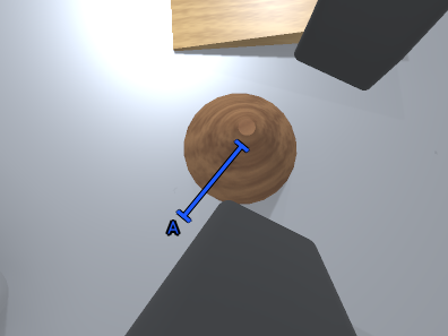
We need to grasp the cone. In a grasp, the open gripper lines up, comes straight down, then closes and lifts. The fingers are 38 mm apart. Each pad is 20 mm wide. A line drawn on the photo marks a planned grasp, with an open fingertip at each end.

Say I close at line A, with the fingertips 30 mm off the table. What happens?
A finger hits the cone on the way in.
